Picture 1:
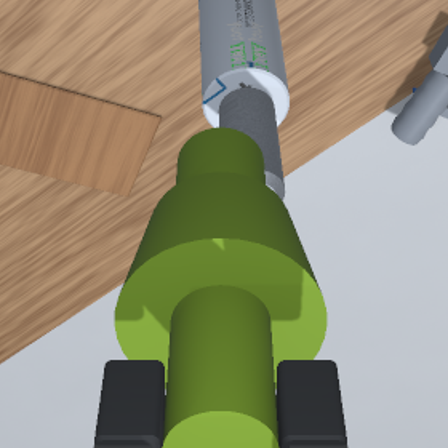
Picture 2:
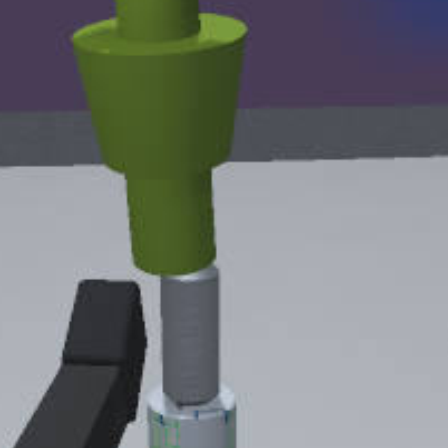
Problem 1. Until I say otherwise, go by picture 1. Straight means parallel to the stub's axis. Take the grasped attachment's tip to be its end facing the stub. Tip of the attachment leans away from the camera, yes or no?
Yes
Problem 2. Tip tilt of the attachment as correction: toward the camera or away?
As correction, the tip should be tilted 8° toward the camera.
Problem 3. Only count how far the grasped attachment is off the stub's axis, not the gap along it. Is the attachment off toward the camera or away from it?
toward
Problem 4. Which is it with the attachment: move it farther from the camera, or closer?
Move it farther from the camera, 16.7 mm.
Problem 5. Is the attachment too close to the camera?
Yes.
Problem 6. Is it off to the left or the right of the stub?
left
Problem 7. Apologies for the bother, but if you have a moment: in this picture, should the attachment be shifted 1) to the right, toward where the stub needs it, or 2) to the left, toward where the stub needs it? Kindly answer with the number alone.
1
